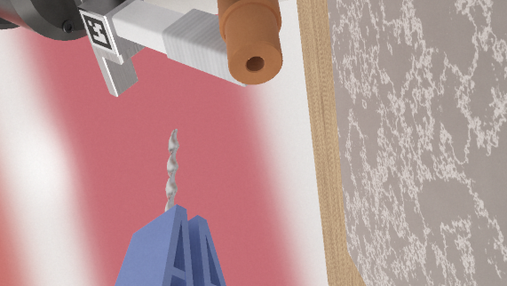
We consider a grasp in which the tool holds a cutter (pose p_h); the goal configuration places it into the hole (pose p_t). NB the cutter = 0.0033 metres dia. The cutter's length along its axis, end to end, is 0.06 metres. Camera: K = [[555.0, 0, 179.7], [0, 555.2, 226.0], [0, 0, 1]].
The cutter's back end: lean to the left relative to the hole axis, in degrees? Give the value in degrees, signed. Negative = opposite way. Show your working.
Leading end at (174, 132)
20 mm back along its center line: (171, 183)
If it were straight, that would be at (174, 184)
The difference has a component of 2.4 px to the left
At about 3.58 px/mm, that's 2.4 / 3.58 = 0.7 mm
Its back end leans asin(0.7 / 20) = 2° that way, so its leading end points to the right
Answer: +2

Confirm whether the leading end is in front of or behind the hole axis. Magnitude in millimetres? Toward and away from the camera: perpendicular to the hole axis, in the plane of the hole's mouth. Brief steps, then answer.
Leading end at (174, 132), hole at (255, 64)
Gap along the axis ≈ 0.7 mm
Pushed straight in, it lands at (174, 130)
Its miss has a component of 59.2 px away from the viewer
Scale that way ≈ 2.67 px/mm
Offset = 59.2 / 2.67 = 22.2 mm
Answer: behind, 22.2 mm
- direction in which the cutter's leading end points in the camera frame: [0.03, -0.81, 0.59]
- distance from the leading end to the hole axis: 32.6 mm
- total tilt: 2°
